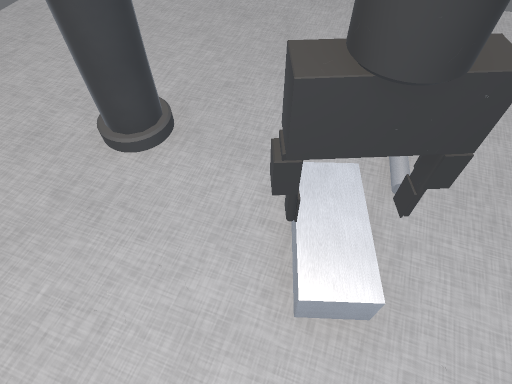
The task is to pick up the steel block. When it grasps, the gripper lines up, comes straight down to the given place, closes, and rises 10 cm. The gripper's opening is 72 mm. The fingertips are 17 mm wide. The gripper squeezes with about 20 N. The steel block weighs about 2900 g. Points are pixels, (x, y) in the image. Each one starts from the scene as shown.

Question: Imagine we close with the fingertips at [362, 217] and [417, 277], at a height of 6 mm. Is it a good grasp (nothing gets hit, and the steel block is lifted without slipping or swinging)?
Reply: No.

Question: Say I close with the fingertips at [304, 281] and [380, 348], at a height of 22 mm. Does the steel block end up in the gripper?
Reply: No
